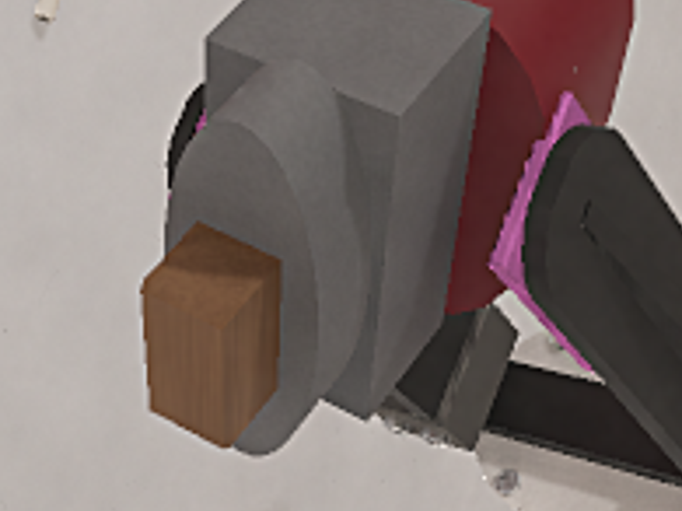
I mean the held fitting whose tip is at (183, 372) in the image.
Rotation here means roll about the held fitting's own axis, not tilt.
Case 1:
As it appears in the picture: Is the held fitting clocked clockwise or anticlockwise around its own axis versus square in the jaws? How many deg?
clockwise, 16°
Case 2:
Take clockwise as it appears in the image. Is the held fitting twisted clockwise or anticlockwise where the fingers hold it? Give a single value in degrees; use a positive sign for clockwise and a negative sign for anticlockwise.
16
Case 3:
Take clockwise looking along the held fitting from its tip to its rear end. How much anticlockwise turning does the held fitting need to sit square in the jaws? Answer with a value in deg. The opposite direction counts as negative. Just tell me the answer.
16
